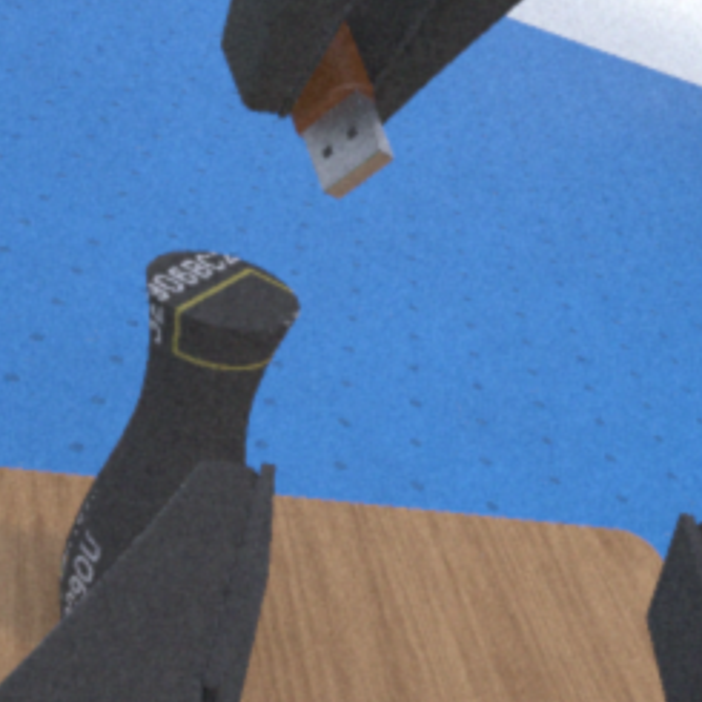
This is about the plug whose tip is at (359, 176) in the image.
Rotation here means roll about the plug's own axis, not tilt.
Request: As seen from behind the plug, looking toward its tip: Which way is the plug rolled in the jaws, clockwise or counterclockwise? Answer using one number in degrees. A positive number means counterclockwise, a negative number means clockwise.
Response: 23
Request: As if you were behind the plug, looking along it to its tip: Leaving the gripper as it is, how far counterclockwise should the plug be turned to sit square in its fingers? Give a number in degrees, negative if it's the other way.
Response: -23
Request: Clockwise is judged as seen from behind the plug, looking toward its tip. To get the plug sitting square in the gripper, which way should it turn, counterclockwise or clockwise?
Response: Clockwise
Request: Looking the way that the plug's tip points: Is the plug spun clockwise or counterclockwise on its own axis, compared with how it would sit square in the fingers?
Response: Counterclockwise
